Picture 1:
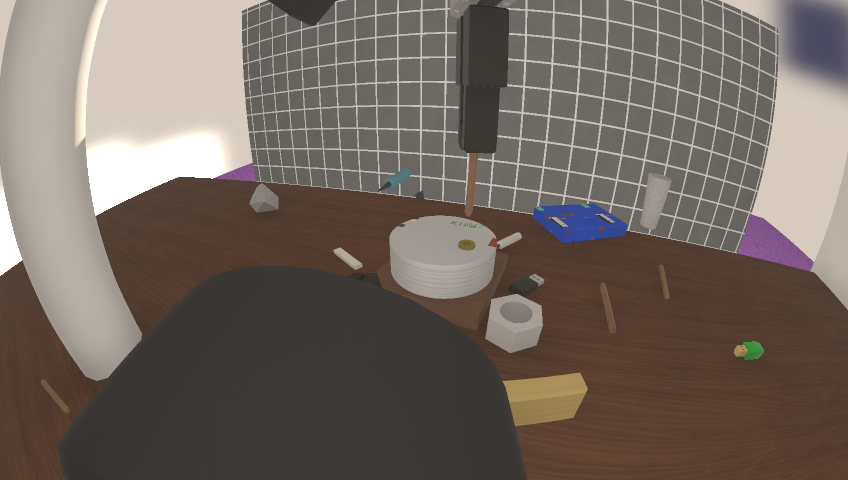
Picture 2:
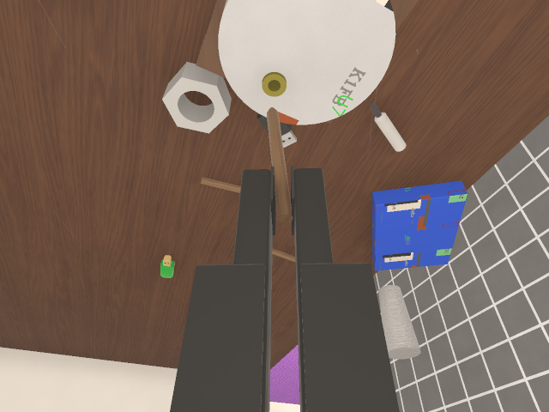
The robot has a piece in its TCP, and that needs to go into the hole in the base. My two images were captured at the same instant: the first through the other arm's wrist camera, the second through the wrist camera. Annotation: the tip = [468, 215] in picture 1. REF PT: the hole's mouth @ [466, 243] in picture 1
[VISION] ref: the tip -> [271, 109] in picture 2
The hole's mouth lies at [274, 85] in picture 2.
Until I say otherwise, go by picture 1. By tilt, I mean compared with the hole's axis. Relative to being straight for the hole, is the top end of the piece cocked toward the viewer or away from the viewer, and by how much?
Away from the viewer, 6°

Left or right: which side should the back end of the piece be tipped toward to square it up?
Left

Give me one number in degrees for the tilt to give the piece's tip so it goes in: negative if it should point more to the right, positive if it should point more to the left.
-2°
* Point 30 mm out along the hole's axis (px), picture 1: [469, 208]
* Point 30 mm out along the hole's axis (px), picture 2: [273, 117]
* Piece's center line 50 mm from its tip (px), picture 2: [280, 182]
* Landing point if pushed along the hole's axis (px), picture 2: [272, 84]
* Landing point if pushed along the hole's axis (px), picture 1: [466, 244]

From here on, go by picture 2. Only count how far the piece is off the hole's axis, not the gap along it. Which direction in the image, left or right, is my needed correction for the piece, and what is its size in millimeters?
Right, 0.9 mm

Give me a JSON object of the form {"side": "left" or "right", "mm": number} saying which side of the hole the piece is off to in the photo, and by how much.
{"side": "left", "mm": 0.9}
